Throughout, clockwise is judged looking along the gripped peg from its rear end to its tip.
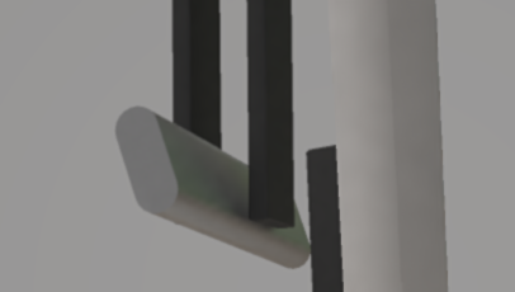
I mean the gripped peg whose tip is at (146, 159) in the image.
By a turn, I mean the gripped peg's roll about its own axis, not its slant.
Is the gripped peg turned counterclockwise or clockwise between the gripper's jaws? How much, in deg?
clockwise, 19.4 degrees

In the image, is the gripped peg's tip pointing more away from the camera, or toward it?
toward

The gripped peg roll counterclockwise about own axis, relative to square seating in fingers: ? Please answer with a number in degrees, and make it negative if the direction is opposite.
-19.4
